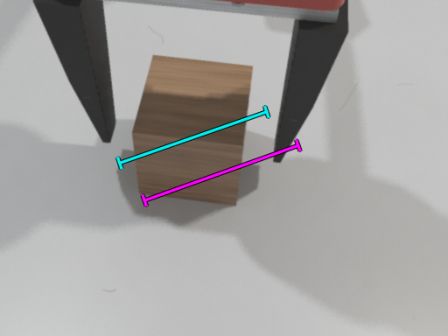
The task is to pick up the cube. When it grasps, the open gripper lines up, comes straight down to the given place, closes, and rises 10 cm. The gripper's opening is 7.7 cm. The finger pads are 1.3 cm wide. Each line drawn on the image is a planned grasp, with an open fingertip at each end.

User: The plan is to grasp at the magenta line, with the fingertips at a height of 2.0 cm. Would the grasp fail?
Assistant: Yes
